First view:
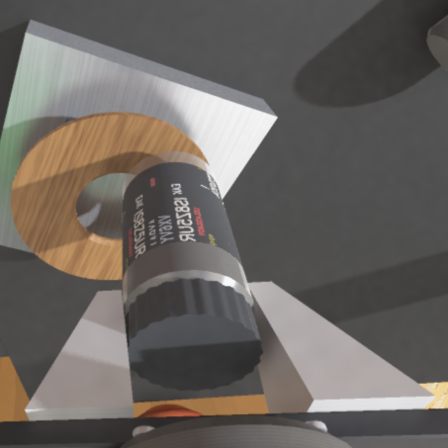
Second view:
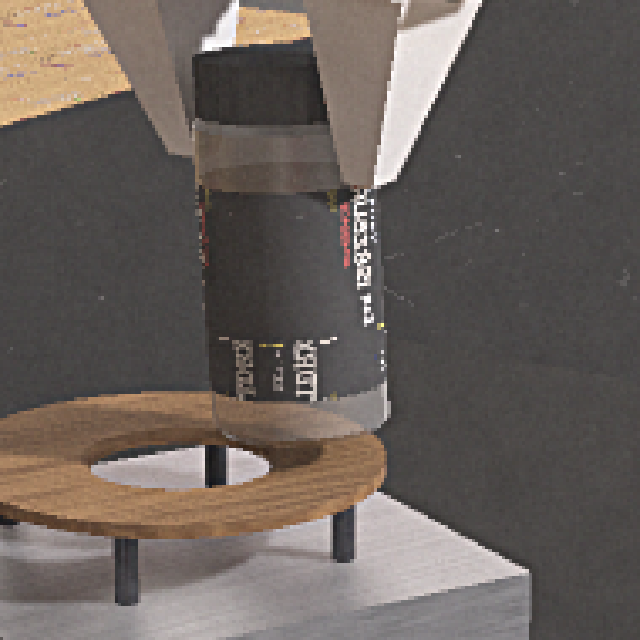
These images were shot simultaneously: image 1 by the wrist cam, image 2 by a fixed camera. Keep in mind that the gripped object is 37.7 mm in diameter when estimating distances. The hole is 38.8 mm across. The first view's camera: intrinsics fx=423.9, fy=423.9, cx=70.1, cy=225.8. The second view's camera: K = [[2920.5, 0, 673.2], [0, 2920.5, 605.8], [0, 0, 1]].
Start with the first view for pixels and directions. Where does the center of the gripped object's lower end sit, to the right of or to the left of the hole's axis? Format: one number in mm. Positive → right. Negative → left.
23

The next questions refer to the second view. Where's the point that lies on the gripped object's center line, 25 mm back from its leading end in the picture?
(294, 312)

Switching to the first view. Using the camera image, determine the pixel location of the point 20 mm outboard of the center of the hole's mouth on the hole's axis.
(121, 240)

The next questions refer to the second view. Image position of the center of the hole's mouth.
(180, 457)

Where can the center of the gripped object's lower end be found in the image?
(301, 426)

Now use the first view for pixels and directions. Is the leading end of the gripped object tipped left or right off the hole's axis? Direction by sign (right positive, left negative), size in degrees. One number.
4

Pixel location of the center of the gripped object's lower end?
(168, 188)

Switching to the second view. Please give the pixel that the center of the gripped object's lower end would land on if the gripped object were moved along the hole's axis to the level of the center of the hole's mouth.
(301, 457)

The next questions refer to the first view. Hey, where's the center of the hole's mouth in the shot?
(118, 211)

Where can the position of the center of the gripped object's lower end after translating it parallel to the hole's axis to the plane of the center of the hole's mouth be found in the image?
(165, 179)

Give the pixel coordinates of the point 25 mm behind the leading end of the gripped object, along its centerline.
(173, 227)

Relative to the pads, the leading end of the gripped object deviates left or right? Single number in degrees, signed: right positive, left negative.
4

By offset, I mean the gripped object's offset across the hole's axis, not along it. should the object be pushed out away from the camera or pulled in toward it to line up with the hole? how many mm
pushed out away from the camera, 12 mm

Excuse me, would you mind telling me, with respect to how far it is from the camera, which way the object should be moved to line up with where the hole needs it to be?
Farther from the camera

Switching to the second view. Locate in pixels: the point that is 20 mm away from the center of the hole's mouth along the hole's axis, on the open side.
(179, 368)

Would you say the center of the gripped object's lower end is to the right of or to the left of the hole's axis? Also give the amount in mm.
26 mm right

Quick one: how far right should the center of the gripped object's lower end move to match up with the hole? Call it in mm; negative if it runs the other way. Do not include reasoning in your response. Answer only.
-26
